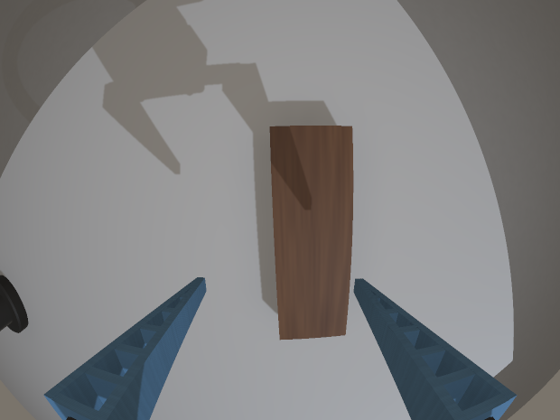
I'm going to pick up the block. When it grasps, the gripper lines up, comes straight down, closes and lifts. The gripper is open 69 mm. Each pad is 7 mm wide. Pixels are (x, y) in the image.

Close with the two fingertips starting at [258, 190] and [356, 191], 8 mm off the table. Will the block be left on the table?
No
